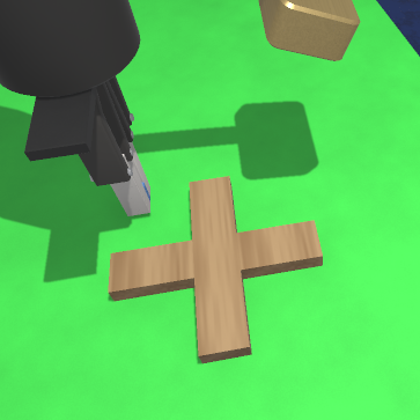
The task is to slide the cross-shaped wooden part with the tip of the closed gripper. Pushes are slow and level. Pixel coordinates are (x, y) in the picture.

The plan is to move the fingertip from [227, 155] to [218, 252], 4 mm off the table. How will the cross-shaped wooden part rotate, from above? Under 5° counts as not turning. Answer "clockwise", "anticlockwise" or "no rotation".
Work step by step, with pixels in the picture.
In the picture, it goes mostly down.
The center of mass is at [217, 259].
The push's line passes through the center of mass.
Pushing down, through the center of mass, slides it with almost no turn.
Answer: no rotation
